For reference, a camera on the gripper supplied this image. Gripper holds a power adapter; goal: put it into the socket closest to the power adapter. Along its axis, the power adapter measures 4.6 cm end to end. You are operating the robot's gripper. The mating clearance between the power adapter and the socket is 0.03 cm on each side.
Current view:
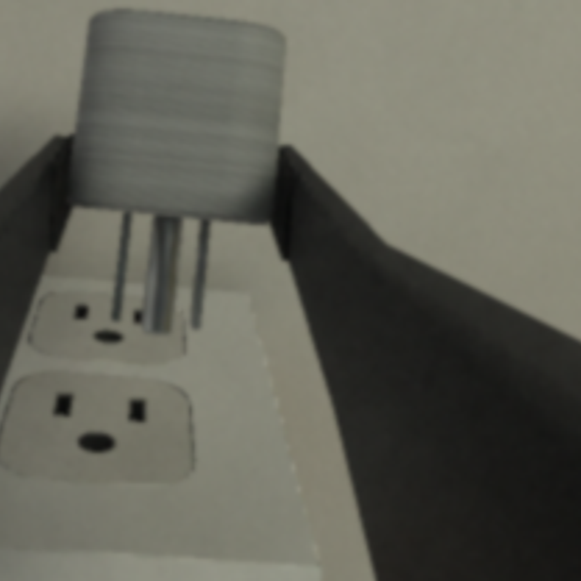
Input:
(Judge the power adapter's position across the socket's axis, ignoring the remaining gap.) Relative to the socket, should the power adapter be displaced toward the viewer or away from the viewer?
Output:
Away from the viewer
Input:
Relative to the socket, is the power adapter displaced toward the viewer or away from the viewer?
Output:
Toward the viewer
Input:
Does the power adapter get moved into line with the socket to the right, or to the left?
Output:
left
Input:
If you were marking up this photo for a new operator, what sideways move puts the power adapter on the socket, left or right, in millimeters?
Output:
Left, 7 mm
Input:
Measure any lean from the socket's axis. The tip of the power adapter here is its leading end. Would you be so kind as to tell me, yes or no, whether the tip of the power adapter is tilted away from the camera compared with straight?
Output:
No
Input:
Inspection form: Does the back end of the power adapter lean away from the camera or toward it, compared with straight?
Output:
The back end leans 17° away from the camera.
